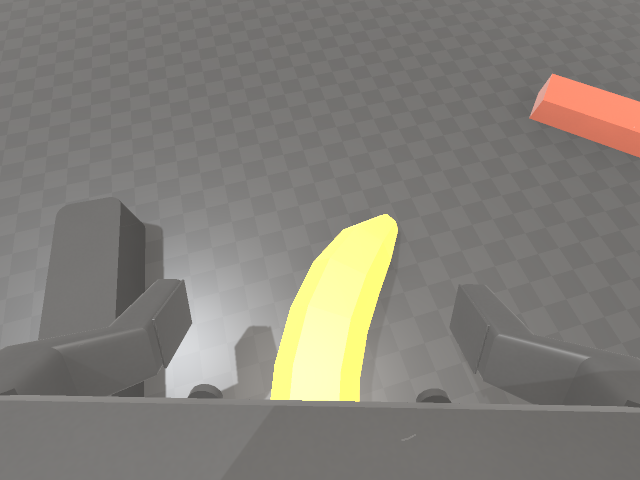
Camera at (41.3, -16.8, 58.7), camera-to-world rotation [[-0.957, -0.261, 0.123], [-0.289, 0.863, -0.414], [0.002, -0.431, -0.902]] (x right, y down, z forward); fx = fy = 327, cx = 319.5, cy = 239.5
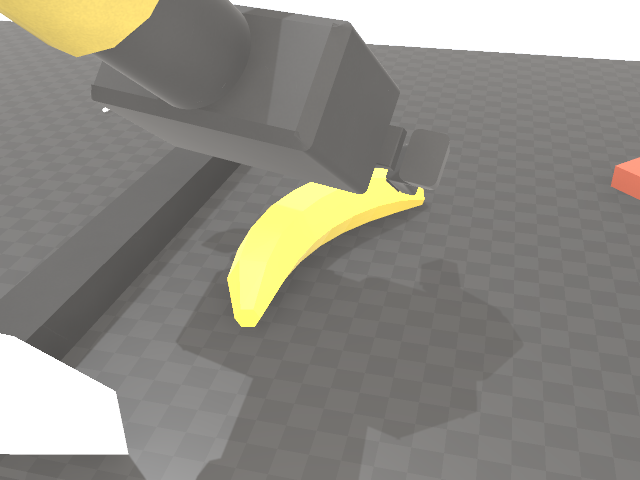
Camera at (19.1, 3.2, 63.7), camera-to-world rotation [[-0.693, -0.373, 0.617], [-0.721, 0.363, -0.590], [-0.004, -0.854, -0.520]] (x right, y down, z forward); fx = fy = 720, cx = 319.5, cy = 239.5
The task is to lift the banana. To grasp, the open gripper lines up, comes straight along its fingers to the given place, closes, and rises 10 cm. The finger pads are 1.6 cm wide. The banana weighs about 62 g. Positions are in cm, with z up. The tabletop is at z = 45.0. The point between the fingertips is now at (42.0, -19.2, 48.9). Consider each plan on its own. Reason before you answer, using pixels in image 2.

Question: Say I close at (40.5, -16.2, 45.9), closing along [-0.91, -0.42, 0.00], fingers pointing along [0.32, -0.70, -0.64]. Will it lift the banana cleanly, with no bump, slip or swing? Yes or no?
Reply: Open fingertips: (227, 228) and (386, 260)
Their height above the table: 0.9 cm
Way in: clear.
The fingers overlap it by 3.1 cm from their tips.
Width at the pads: 3.0 cm
Once gripped, the pads press on it head-on.
Weight: about 62 g
Center of mass: (316, 223)
The pads can hold that.
Answer: Yes

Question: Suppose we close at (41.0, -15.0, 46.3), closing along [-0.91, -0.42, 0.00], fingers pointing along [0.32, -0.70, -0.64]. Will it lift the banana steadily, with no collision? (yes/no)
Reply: Open fingertips: (201, 226) and (361, 259)
Their height above the table: 1.3 cm
Way in: clear.
The fingers overlap it by 2.5 cm from their tips.
Width at the pads: 2.9 cm
Once gripped, the pads press on it head-on.
Weight: about 62 g
Center of mass: (316, 223)
The pads can hold that.
Answer: yes
